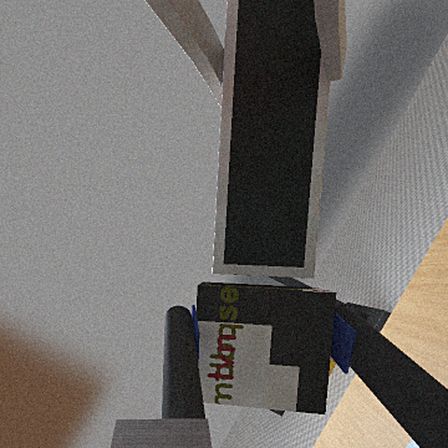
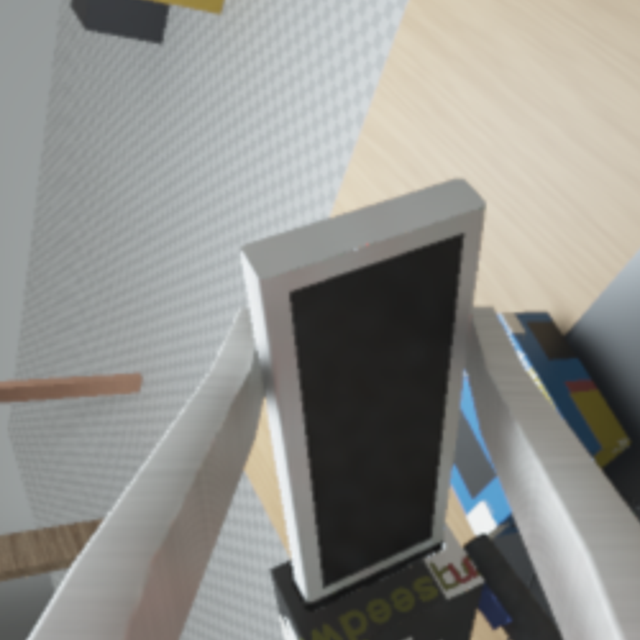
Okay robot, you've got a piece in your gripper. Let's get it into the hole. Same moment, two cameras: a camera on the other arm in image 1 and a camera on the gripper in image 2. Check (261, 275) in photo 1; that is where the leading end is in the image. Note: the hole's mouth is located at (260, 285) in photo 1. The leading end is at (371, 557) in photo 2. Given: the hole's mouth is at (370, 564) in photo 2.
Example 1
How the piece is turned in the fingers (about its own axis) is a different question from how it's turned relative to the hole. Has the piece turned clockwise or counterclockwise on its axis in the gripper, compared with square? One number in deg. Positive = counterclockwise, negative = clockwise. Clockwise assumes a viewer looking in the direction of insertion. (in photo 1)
26

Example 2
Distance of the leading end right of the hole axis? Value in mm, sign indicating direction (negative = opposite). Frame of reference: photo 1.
0.1

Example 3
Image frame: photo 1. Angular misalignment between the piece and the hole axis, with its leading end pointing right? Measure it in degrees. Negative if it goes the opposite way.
0

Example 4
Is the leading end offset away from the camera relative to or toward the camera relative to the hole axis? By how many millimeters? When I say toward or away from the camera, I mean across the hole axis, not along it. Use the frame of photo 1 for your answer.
0.0 mm
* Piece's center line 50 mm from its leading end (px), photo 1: (268, 173)
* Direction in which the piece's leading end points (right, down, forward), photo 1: [-0.04, 0.99, 0.10]
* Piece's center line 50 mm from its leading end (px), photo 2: (370, 470)
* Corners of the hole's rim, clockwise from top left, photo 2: (292, 581), (429, 519), (446, 548), (307, 613)
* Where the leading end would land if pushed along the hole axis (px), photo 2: (371, 564)
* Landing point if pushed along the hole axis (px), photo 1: (260, 285)

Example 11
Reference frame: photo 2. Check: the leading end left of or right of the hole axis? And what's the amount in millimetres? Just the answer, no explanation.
Right, 0.1 mm
